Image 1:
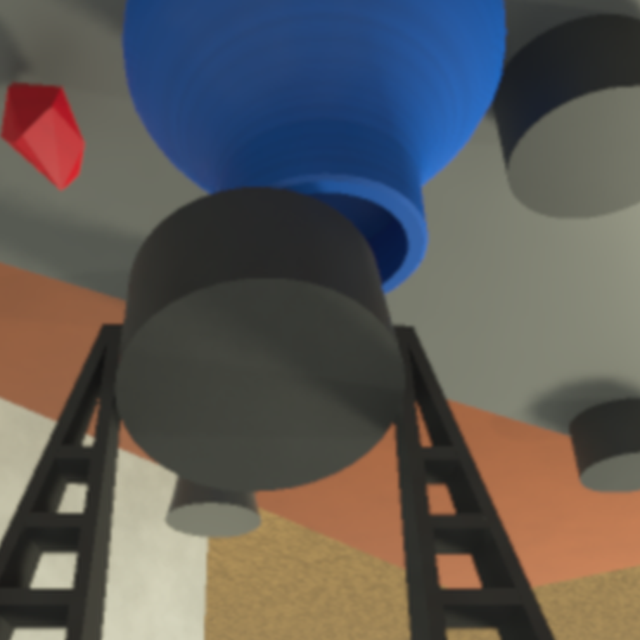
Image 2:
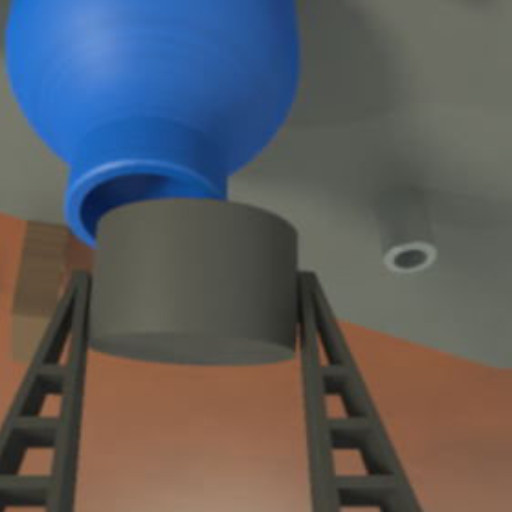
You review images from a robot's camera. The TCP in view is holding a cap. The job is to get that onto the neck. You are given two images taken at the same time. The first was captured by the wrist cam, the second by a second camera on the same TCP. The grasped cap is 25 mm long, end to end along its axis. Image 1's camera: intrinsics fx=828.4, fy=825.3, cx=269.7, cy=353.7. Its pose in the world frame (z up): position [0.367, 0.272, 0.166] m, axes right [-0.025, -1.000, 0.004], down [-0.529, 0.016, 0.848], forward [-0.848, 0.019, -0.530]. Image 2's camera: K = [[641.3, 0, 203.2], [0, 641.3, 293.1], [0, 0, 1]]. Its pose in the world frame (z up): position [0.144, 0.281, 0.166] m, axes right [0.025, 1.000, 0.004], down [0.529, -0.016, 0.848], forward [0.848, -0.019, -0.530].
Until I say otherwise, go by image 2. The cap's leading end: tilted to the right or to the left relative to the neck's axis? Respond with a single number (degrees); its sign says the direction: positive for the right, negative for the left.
1.9

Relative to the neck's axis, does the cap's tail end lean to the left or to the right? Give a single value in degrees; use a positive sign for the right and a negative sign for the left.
-1.9

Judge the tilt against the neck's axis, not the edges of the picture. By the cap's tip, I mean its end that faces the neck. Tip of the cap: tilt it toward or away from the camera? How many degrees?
Away, 18.2°

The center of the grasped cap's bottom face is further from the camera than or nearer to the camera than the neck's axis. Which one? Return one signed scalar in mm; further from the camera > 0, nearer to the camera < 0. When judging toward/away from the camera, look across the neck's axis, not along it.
-3.9

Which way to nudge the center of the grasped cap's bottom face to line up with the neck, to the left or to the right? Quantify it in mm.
Left, 11.2 mm

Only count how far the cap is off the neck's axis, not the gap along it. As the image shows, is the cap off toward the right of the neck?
Yes
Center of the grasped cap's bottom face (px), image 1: (254, 297)
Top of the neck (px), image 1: (321, 252)
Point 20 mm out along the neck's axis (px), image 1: (325, 351)
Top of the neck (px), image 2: (146, 219)
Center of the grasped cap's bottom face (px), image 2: (197, 235)
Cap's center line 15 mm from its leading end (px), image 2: (194, 304)
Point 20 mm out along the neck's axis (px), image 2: (142, 295)
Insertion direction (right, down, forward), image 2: [0.00, -0.85, 0.53]
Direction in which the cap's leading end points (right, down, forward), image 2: [0.05, -0.97, 0.24]
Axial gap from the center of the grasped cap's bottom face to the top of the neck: 7.1 mm
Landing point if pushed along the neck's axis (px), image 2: (197, 209)
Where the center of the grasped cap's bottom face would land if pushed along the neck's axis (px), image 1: (254, 264)
